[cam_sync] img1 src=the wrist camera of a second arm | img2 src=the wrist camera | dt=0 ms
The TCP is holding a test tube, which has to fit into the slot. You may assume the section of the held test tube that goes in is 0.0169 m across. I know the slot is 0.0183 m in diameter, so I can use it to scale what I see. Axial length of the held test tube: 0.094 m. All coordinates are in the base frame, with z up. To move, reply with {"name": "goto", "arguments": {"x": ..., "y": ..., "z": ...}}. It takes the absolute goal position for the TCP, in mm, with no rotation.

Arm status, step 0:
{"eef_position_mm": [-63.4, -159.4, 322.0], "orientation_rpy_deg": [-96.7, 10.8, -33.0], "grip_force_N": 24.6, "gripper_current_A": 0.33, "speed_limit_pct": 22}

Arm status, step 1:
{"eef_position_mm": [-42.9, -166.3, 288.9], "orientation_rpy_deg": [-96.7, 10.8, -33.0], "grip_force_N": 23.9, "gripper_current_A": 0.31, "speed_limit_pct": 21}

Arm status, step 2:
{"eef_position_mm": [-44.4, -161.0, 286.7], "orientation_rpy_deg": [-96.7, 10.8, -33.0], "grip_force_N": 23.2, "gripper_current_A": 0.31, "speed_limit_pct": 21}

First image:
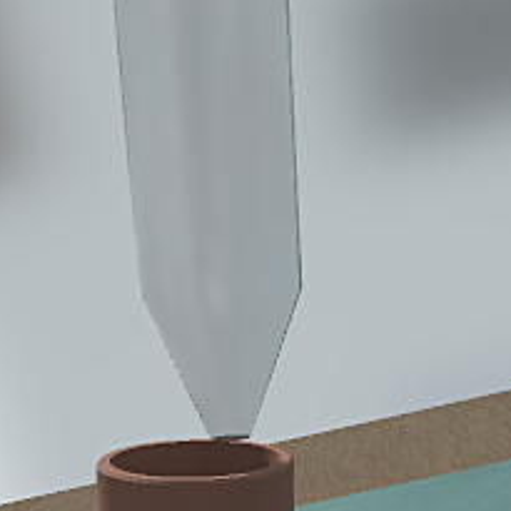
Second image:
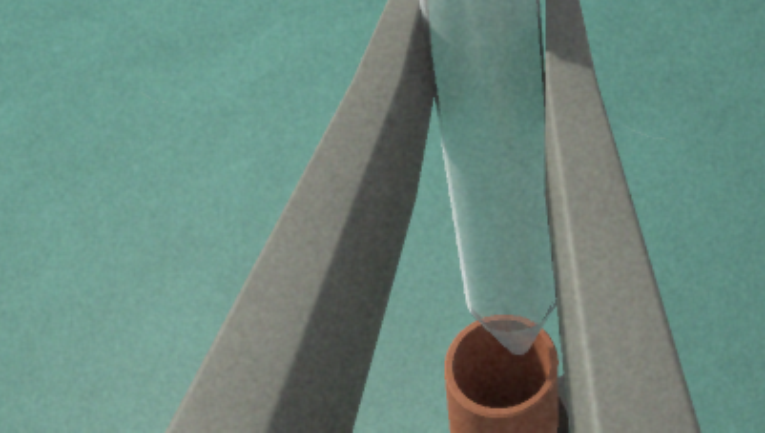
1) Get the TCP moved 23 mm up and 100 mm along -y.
{"name": "goto", "arguments": {"x": -44.4, "y": -261.0, "z": 309.7}}

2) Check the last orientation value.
[-96.7, 10.8, -33.0]

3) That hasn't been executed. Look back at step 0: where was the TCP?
[-63.4, -159.4, 322.0]
